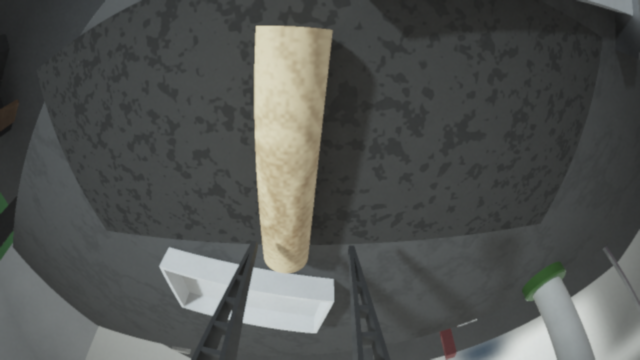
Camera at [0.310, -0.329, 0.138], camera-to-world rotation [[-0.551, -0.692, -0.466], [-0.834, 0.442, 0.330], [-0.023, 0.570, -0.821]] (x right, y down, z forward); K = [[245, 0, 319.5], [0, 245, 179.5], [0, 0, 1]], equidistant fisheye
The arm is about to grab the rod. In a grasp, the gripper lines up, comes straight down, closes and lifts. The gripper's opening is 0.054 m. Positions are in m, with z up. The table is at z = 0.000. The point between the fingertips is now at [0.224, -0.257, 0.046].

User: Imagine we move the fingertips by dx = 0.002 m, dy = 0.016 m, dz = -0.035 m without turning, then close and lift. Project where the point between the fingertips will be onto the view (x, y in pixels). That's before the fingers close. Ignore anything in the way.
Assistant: [285, 214]

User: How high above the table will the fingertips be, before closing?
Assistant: 0.011 m

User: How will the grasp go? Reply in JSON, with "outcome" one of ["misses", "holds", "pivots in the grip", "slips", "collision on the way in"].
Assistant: {"outcome": "holds"}

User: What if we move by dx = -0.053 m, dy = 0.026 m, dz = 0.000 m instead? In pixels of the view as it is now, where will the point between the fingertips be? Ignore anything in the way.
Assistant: [316, 294]

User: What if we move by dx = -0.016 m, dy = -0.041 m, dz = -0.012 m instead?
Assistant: [375, 222]

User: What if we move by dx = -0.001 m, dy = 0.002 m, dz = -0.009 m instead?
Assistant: [302, 237]

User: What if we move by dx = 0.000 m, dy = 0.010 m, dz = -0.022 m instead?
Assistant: [292, 226]
